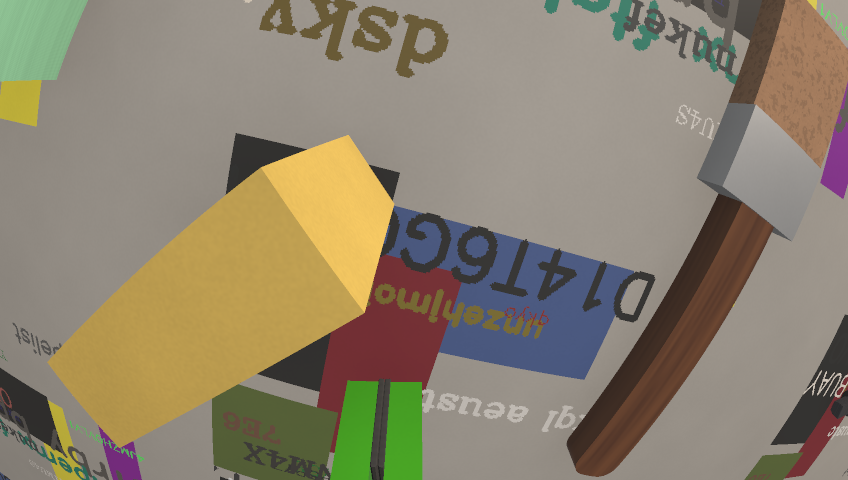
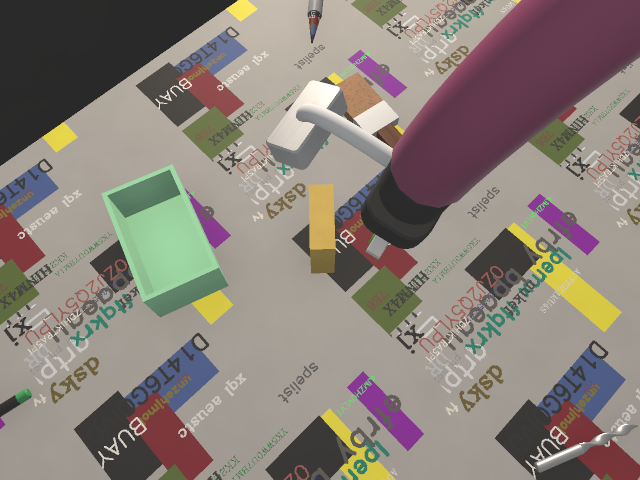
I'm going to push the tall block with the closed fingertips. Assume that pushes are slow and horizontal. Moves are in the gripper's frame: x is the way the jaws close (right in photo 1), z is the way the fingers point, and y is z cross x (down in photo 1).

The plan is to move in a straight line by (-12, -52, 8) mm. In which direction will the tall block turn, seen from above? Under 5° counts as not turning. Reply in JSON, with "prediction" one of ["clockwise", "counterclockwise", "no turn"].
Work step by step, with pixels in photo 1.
The push goes from (385, 390) to (327, 207).
In photo 1, it goes mostly up.
The center of mass is at (237, 271). Projected to the push's height, it's at (269, 241).
The push's line passes right of the center of mass.
Pushing up, right of the center of mass, turns it counterclockwise.
Answer: {"prediction": "counterclockwise"}

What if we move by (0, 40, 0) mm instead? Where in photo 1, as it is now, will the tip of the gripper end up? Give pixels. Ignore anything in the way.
(392, 467)
